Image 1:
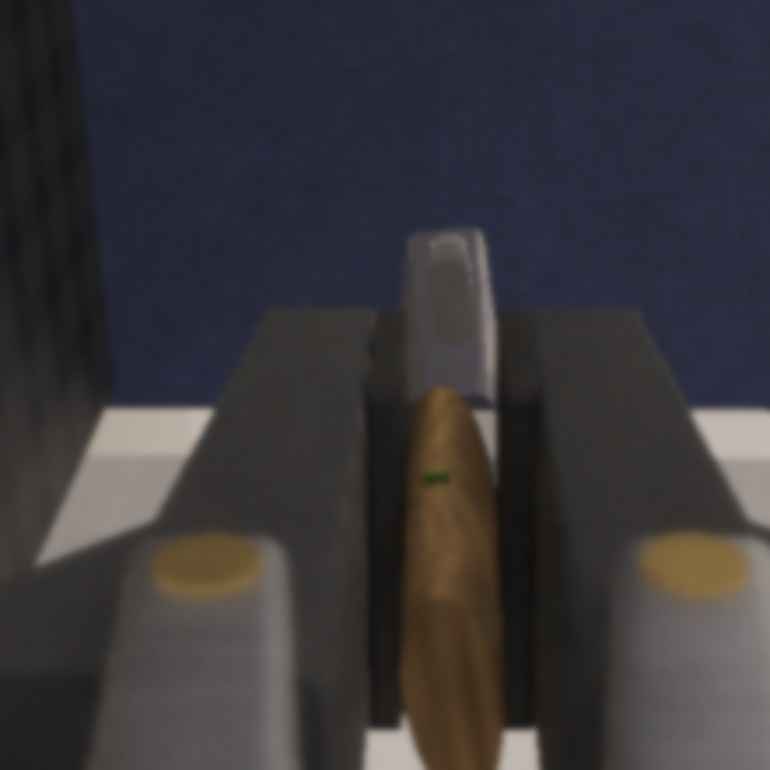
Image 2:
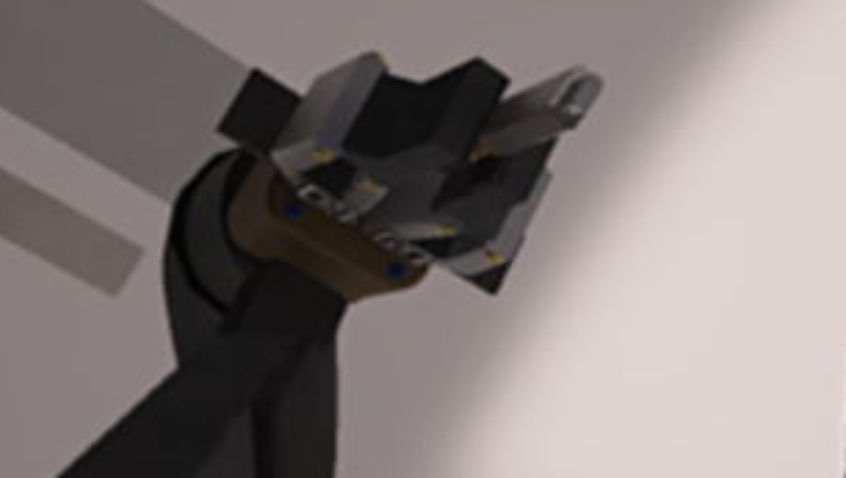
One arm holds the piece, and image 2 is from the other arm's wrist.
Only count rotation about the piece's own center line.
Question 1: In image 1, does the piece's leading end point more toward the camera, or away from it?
away
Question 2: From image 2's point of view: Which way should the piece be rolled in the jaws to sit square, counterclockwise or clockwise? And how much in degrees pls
counterclockwise, 7.8°
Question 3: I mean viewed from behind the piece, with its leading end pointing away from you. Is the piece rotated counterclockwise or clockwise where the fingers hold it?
counterclockwise
